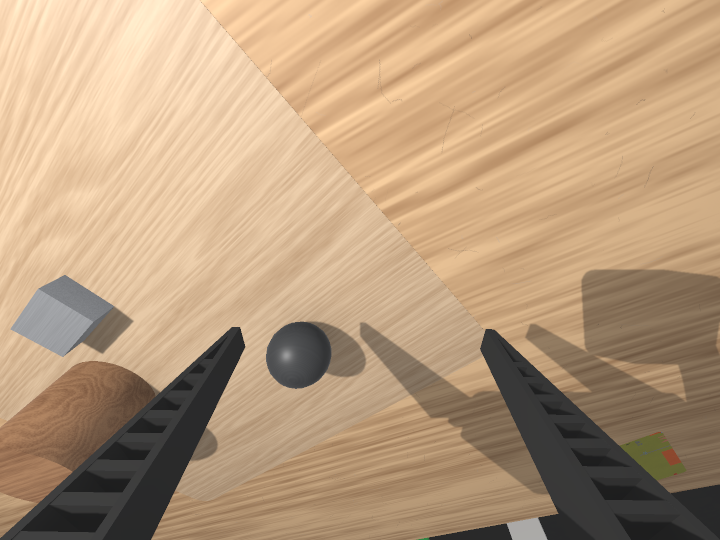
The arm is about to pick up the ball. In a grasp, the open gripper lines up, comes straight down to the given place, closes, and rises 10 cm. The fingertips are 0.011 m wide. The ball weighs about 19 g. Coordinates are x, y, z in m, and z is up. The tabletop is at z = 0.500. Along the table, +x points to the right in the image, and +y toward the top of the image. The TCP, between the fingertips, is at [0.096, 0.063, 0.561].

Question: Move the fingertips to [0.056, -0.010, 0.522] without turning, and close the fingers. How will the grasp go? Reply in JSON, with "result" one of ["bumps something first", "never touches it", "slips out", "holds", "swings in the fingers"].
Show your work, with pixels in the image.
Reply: Open fingertips: [227, 381] and [373, 382]
Their height above the table: 0.022 m
Way in: clear.
The fingers overlap it by 0.007 m from their tips.
They meet a corner or a slope.
That's too steep for friction to hold.
Answer: {"result": "slips out"}
